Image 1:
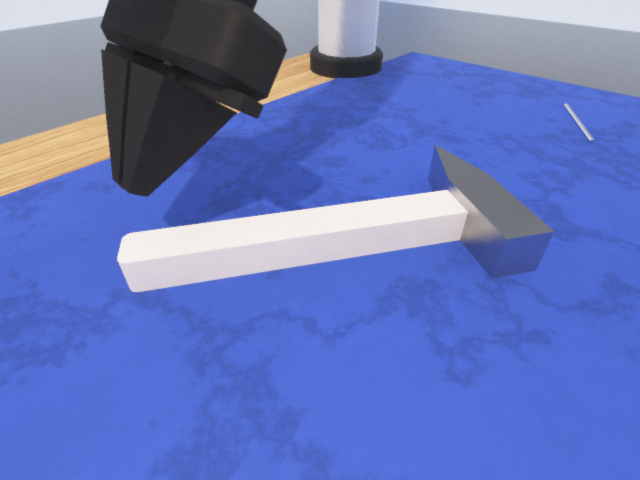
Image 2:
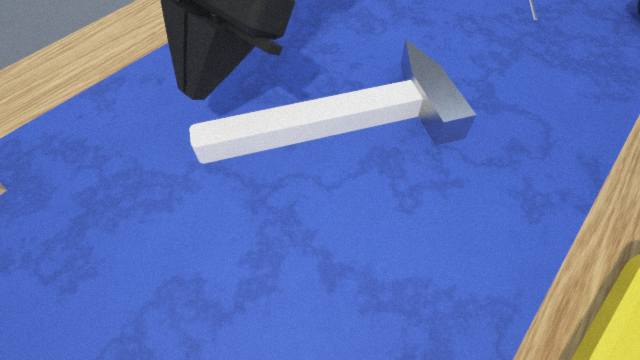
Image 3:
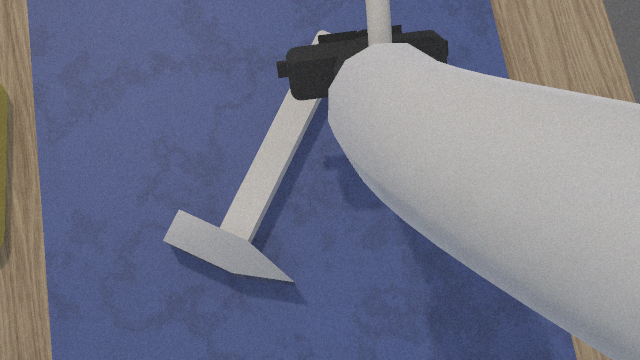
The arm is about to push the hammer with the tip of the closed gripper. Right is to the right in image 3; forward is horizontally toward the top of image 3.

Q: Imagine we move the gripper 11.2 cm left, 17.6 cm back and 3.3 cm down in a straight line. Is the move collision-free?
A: No.
